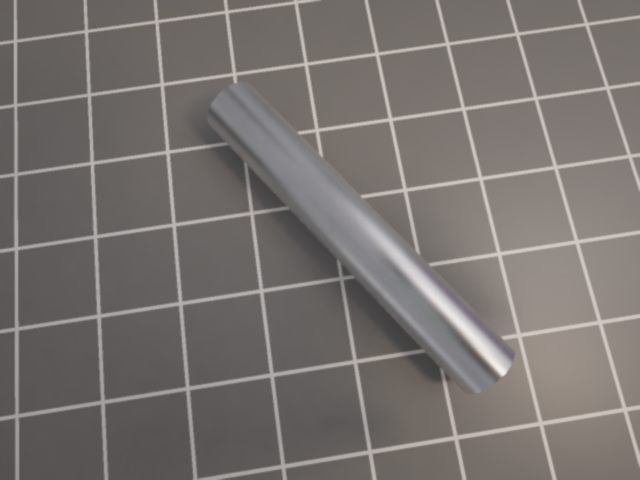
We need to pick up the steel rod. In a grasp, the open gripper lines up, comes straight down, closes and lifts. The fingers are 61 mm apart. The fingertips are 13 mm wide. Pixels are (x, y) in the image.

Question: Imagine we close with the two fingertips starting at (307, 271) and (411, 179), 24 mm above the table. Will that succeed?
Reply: No.
